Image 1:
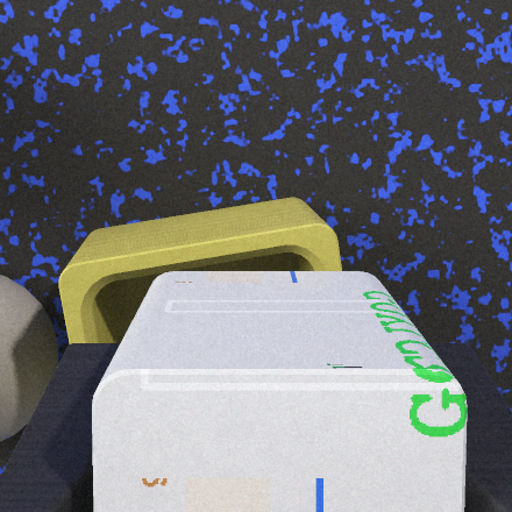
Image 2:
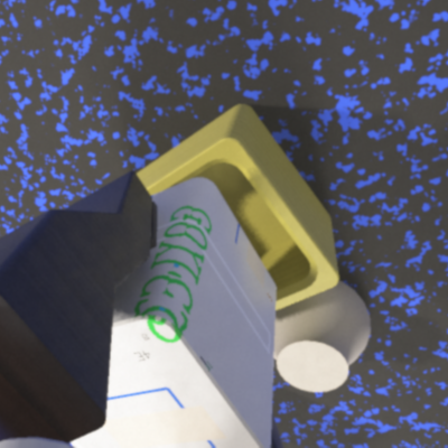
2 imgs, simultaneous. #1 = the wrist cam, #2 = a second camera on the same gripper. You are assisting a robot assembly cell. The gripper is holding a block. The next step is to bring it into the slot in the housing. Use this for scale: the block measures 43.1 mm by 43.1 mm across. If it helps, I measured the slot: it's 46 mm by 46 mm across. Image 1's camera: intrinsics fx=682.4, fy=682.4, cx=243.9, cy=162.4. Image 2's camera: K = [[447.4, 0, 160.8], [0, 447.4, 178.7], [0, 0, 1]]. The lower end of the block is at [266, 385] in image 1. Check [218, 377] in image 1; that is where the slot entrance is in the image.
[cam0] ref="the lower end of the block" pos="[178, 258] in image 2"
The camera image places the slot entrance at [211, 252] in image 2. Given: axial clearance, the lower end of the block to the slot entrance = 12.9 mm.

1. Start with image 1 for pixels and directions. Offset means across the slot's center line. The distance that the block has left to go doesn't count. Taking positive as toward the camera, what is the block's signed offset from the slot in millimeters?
+2.5 mm
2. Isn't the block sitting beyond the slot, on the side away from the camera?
No
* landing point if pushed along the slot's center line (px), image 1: [259, 358]
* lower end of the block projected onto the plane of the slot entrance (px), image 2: [188, 234]
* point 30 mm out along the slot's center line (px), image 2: [192, 318]
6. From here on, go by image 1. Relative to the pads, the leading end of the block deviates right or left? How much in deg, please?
0 deg
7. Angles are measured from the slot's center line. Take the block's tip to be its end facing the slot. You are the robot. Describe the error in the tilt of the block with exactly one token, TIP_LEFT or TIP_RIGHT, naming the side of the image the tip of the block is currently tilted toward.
TIP_RIGHT
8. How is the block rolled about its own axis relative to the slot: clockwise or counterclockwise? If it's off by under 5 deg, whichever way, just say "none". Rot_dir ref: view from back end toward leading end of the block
clockwise
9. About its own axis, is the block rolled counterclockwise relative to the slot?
no
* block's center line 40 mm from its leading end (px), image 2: [139, 379]
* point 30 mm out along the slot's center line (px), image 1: [226, 455]
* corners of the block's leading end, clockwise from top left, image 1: [151, 273], [381, 273], [377, 493], [153, 493]
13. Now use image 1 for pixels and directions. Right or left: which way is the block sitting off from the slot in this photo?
right
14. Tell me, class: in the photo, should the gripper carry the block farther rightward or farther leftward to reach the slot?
It should carry it farther leftward.
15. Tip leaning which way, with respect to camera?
Away from the camera.
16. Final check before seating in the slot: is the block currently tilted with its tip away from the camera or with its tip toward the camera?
It is tilted with its tip 2° away from the camera.
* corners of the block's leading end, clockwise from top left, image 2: [82, 225], [207, 173], [279, 293], [156, 324]
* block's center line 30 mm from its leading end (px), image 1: [272, 470]
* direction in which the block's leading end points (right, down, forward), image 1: [0.00, -0.08, 1.00]
